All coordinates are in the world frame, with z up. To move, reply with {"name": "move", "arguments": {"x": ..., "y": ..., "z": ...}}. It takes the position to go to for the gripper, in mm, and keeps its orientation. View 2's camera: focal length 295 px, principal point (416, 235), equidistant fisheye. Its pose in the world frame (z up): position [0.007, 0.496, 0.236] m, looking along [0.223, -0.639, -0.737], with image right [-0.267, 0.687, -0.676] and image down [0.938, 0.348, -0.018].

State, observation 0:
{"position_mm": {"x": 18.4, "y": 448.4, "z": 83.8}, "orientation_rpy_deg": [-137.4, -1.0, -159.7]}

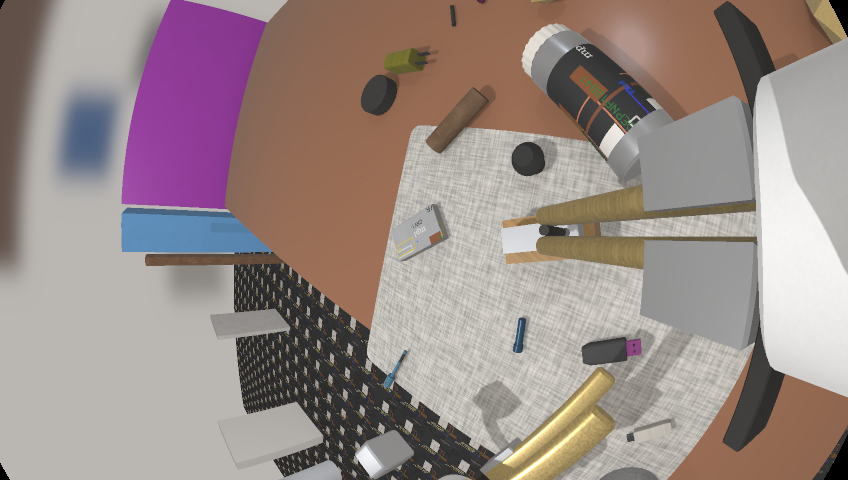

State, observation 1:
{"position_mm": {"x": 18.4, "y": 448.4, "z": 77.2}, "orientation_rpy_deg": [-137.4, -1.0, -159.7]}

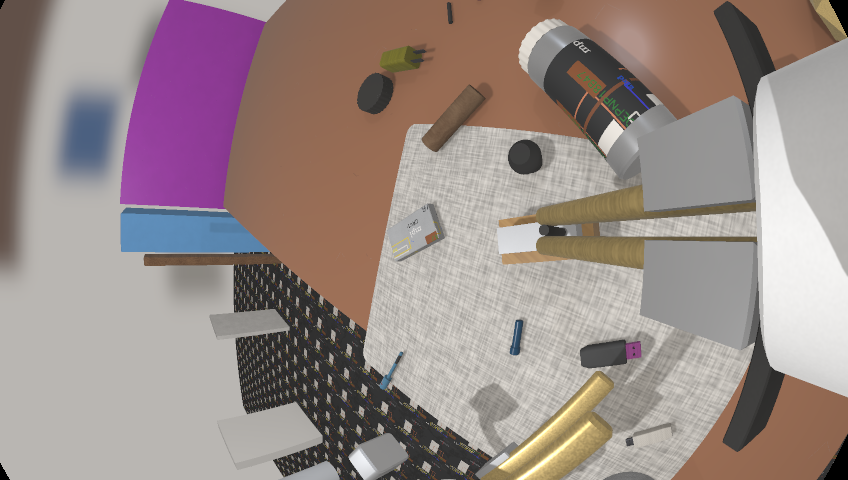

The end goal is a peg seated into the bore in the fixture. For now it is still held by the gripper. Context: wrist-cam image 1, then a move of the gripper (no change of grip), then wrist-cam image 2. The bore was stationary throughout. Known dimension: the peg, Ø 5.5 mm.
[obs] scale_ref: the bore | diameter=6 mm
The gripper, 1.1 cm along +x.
{"name": "move", "arguments": {"x": 29.4, "y": 448.4, "z": 77.2}}
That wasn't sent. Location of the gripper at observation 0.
{"x": 18.4, "y": 448.4, "z": 83.8}
